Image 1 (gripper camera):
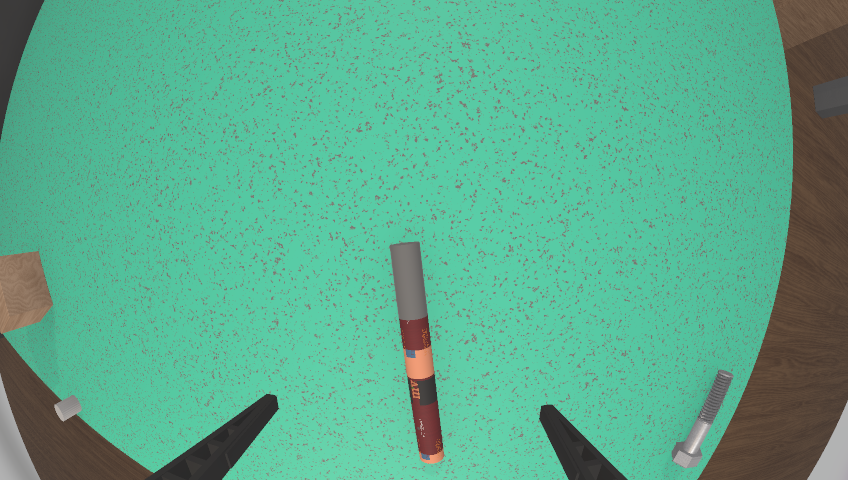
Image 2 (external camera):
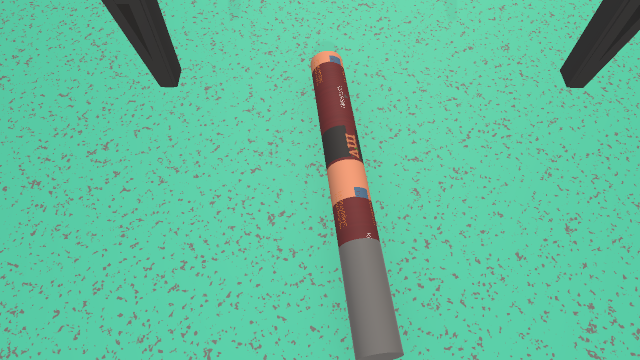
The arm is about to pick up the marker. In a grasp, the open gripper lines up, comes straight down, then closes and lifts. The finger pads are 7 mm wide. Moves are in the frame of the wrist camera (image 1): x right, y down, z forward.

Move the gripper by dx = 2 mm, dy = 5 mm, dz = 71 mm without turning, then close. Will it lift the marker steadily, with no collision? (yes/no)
yes

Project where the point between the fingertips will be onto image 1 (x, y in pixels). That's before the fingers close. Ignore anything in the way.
[415, 364]
